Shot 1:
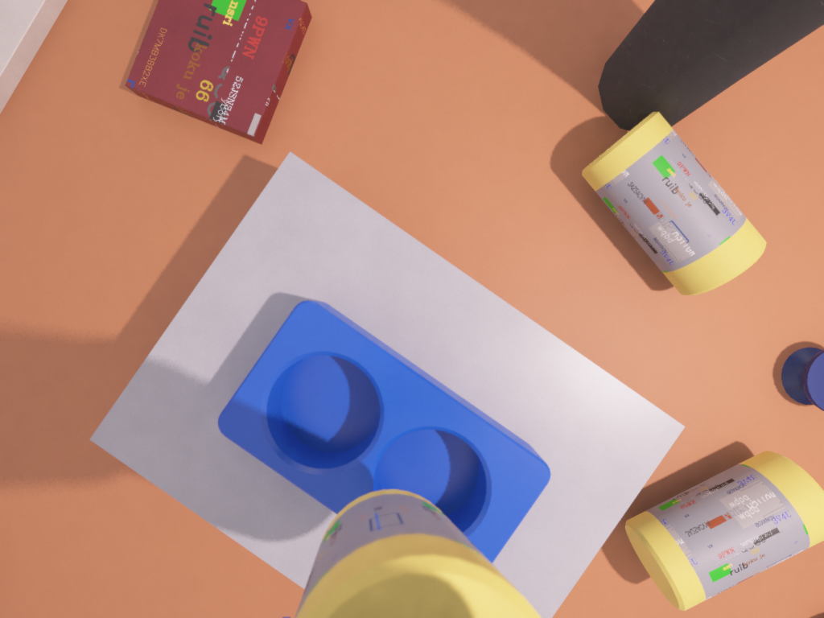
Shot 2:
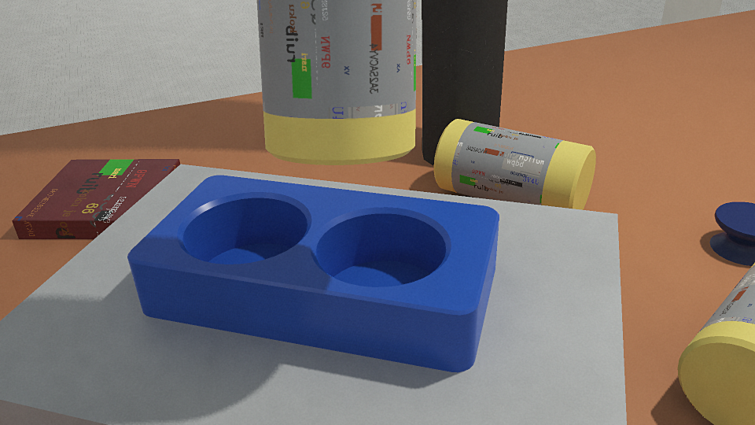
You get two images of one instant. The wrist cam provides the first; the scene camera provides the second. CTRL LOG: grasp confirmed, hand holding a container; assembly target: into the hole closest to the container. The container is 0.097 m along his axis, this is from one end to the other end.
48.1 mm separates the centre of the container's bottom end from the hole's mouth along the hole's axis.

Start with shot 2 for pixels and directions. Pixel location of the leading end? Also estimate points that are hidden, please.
(340, 150)
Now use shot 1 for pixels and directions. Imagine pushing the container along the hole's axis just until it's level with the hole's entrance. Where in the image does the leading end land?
(394, 508)
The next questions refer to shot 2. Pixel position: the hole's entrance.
(380, 243)
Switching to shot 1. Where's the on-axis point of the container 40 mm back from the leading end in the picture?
(398, 606)
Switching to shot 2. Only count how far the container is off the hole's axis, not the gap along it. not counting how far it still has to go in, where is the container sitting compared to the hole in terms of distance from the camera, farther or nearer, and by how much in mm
nearer, 13.2 mm
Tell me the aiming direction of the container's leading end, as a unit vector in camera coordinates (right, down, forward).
[0.01, 0.96, 0.28]
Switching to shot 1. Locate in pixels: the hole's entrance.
(430, 488)
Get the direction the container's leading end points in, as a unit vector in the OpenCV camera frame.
[-0.10, 0.24, 0.97]
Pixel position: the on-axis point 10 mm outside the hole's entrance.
(430, 496)
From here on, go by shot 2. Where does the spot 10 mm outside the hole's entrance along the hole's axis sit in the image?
(380, 222)
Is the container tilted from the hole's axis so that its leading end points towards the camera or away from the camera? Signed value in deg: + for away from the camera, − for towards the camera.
-15
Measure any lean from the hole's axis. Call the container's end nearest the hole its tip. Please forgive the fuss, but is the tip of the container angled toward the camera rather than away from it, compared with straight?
Yes
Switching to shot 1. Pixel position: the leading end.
(389, 565)
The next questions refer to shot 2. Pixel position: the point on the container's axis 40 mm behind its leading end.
(337, 28)
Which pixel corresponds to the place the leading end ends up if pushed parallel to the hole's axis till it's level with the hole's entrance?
(348, 264)
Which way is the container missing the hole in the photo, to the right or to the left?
It's missing it to the left.
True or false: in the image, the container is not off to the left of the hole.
False
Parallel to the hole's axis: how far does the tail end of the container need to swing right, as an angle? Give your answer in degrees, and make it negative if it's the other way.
-2
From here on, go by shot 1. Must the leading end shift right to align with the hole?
Yes
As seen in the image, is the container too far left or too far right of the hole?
Too far left
